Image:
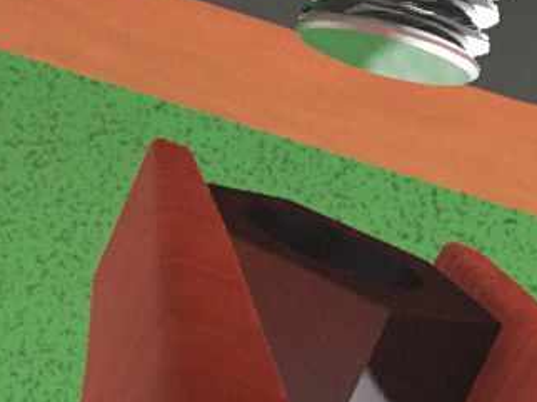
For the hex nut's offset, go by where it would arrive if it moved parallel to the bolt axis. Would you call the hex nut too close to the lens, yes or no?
No
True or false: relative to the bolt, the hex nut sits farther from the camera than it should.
True
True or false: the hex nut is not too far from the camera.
False
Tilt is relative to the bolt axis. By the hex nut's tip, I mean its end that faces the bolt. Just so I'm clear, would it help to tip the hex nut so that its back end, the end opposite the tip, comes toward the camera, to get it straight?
Yes
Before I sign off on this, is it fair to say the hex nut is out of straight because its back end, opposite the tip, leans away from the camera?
Yes
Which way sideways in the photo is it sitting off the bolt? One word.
right
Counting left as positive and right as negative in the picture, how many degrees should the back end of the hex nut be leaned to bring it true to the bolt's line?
-5°
